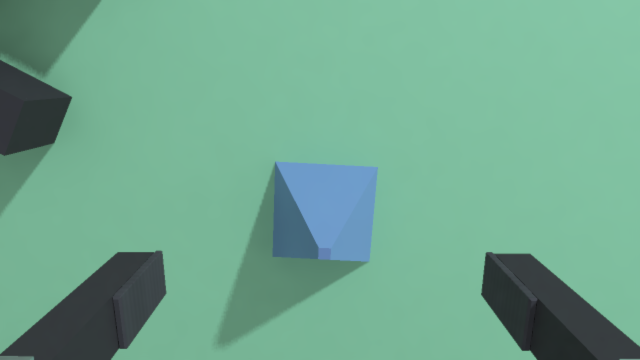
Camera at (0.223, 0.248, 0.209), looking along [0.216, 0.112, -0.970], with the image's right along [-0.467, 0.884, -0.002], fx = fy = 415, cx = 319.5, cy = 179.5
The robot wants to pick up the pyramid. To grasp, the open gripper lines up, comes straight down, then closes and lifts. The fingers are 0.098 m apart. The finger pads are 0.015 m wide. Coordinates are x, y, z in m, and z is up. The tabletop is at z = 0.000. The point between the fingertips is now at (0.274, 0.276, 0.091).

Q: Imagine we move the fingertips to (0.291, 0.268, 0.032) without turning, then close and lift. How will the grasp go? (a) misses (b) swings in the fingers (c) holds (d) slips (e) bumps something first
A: c
